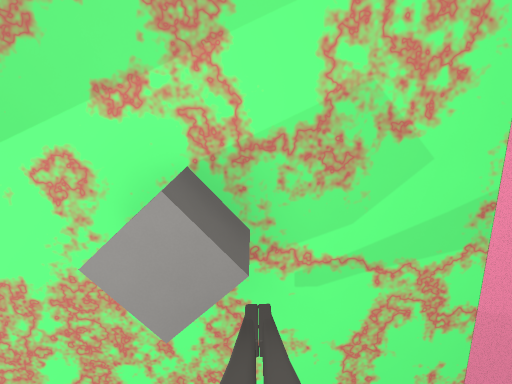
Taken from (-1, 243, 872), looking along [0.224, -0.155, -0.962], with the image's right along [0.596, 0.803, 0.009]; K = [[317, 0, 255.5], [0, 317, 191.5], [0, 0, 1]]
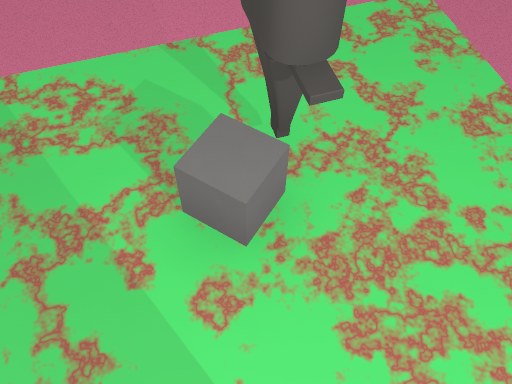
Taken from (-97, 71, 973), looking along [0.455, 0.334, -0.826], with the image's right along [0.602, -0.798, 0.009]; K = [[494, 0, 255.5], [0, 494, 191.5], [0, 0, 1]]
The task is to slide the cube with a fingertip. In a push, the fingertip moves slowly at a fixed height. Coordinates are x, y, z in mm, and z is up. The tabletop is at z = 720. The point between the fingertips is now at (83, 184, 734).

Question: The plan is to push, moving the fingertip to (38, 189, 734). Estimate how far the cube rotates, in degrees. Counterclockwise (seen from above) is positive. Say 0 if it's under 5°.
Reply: 17

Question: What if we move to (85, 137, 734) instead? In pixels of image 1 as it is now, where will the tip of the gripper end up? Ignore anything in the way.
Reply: (188, 359)

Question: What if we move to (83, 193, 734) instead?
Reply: (272, 301)

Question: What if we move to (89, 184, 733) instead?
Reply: (265, 318)

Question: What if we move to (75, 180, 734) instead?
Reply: (241, 305)
